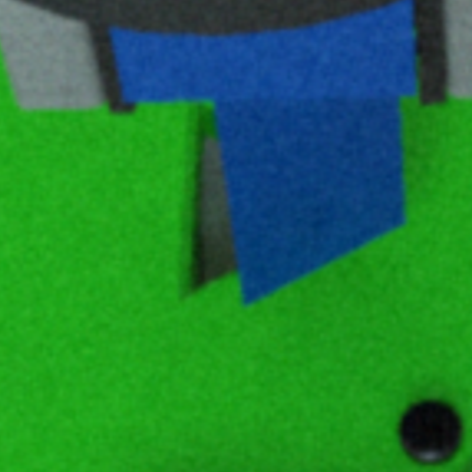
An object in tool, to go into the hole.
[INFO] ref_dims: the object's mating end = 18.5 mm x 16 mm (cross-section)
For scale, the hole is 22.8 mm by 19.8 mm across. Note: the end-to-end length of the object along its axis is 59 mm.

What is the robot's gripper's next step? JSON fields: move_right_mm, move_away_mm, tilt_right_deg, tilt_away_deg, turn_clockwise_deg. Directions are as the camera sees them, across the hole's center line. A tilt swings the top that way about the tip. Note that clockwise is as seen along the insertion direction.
{"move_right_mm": -3.7, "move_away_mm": 8.2, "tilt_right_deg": -1, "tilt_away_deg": -2, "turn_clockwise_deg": 1}
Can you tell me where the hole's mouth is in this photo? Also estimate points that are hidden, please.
(256, 189)
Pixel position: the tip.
(298, 225)
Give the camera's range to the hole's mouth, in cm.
28.9 cm
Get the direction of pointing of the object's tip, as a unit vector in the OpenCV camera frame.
[0.03, 0.56, 0.83]
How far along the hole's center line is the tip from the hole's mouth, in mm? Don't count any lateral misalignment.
5.6 mm
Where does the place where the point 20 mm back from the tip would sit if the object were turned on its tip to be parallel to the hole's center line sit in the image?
(285, 122)
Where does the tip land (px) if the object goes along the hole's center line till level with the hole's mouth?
(302, 252)
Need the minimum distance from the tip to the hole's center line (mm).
9.0
